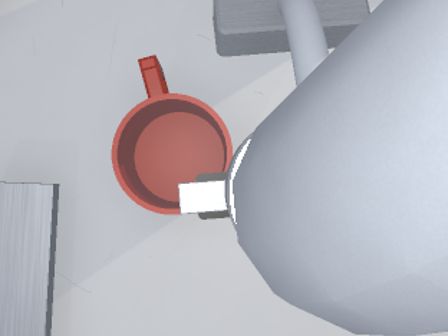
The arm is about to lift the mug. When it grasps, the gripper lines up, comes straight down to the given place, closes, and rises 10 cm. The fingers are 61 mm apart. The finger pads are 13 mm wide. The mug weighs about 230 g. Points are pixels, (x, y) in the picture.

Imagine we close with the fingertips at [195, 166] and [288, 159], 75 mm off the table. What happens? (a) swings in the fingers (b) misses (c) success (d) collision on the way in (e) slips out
c
